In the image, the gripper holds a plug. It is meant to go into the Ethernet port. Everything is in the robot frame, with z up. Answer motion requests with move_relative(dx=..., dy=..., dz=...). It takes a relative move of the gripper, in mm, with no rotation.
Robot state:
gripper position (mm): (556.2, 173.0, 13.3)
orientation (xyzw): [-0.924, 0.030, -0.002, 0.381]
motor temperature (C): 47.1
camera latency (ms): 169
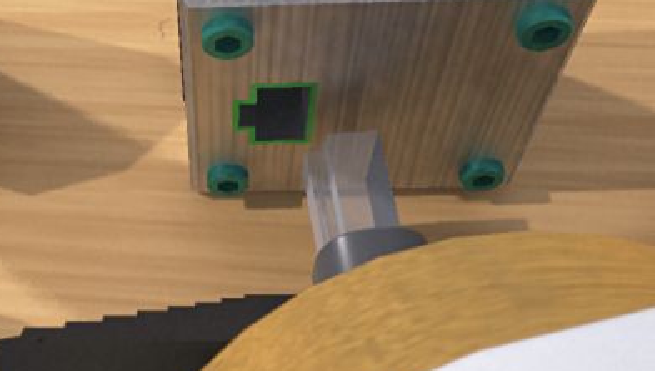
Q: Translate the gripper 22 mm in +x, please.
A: move_relative(dx=22.0, dy=0.0, dz=0.0)
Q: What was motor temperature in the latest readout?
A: 47.1 C
